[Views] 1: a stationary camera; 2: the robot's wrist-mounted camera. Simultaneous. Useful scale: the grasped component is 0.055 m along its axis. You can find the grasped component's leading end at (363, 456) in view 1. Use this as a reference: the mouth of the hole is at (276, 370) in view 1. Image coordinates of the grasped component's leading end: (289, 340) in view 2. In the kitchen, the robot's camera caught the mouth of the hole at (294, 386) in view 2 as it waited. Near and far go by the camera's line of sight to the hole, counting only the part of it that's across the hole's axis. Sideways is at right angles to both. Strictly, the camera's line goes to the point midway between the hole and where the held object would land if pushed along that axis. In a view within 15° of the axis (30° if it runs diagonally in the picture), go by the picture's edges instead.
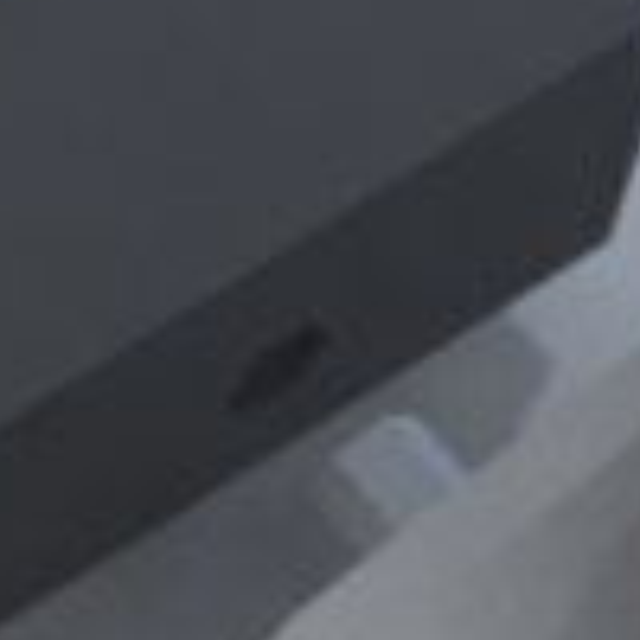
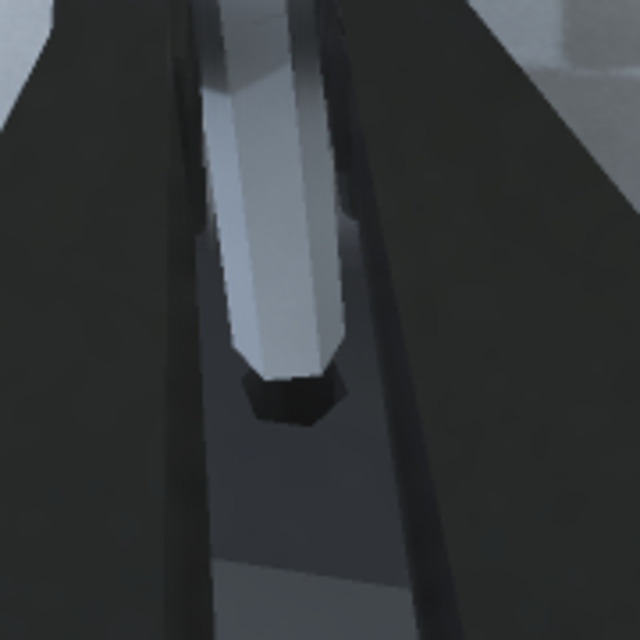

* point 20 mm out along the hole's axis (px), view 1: (468, 589)
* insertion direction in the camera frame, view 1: [-0.58, -0.74, 0.35]
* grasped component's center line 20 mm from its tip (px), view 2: (269, 154)
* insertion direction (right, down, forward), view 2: [0.13, 0.71, 0.69]
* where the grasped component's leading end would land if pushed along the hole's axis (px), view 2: (297, 420)
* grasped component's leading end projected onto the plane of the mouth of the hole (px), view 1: (271, 351)
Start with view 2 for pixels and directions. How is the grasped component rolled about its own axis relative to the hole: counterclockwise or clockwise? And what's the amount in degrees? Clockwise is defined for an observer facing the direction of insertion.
17° counterclockwise
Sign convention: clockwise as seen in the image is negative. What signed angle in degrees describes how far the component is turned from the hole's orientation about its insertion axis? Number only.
17
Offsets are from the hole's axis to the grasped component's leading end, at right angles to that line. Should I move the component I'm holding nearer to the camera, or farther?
I should move it farther.
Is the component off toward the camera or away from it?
toward
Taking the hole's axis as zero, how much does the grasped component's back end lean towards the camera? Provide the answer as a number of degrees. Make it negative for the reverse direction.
0
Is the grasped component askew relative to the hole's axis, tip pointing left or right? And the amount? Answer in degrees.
0°
